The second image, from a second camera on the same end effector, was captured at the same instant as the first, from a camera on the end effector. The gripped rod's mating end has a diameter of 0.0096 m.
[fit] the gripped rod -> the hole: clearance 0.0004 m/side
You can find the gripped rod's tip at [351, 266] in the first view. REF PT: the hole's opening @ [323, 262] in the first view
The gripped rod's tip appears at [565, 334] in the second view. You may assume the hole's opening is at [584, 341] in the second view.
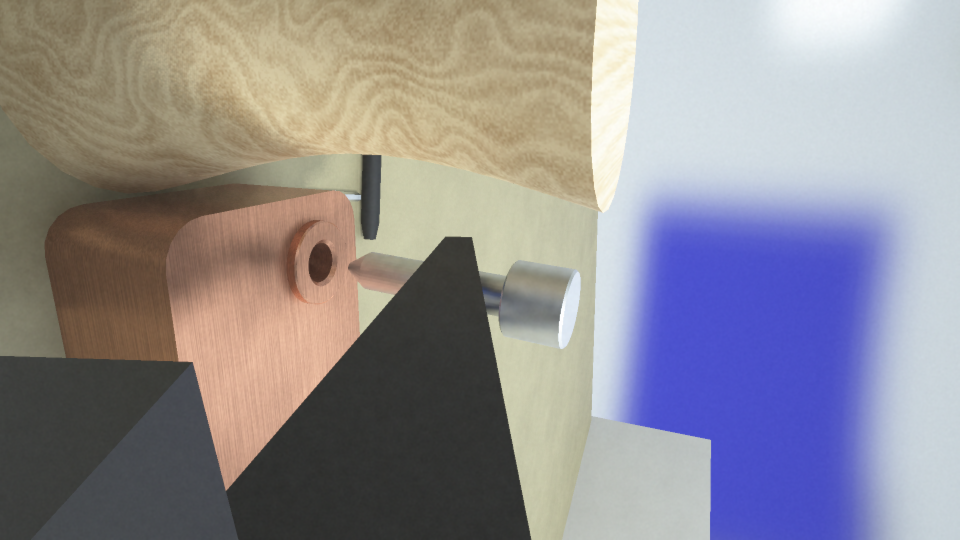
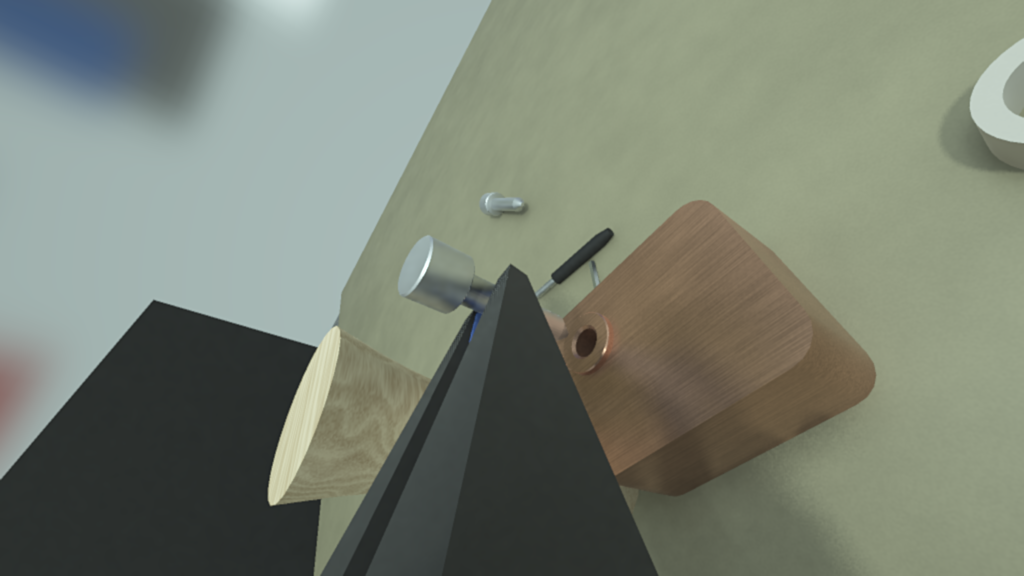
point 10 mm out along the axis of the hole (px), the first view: [356, 267]
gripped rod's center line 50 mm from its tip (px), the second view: [437, 276]
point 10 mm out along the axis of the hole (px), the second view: [562, 332]
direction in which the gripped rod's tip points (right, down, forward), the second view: [0.77, 0.38, 0.51]
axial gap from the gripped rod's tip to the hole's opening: 8.6 mm
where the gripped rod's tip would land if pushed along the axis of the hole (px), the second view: [584, 342]
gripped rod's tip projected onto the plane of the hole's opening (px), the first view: [322, 263]
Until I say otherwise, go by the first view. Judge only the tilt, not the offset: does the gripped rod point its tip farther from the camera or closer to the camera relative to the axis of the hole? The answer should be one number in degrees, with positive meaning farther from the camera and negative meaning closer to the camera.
0.2
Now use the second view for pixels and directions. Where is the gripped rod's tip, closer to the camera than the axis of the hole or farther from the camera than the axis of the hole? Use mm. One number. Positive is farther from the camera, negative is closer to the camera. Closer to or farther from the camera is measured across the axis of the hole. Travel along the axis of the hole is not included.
-0.2
